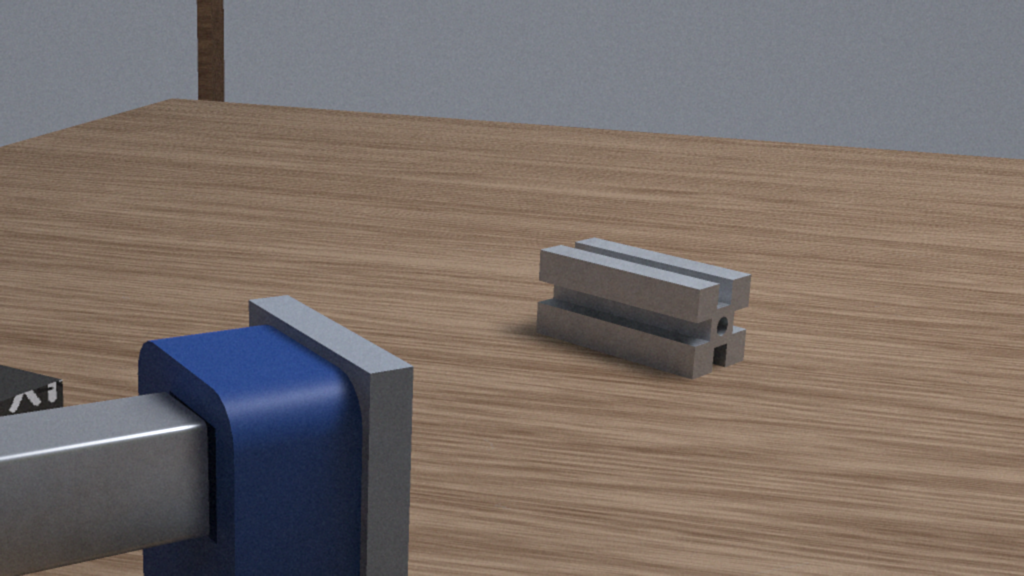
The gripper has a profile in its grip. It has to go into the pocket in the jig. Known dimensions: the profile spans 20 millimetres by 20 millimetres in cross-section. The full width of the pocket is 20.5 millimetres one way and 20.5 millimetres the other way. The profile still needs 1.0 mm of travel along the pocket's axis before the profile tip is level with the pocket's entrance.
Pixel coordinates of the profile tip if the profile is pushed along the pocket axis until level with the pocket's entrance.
[191, 461]

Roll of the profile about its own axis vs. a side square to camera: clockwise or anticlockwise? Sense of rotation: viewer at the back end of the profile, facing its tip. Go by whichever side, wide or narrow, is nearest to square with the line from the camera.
Clockwise

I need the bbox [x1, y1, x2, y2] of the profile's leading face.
[162, 389, 209, 538]

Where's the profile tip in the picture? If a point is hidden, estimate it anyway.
[185, 462]

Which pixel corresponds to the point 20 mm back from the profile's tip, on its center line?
[66, 483]

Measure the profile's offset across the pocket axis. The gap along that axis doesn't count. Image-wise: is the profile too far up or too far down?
Too far up

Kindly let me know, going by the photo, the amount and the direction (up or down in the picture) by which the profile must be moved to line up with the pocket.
Down, 0.8 mm

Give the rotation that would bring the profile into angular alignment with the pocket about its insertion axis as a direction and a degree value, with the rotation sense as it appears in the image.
clockwise 2 deg

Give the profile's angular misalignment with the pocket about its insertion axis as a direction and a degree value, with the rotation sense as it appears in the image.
anticlockwise 2 deg

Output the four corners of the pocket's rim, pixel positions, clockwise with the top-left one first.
[169, 390], [215, 428], [217, 545], [171, 499]

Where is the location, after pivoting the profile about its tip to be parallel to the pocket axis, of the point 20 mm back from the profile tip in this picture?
[66, 484]

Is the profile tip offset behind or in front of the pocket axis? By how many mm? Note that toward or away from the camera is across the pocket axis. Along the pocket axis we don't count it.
0.4 mm behind

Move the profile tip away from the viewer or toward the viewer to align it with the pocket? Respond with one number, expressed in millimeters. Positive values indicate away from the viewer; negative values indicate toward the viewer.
-0.4
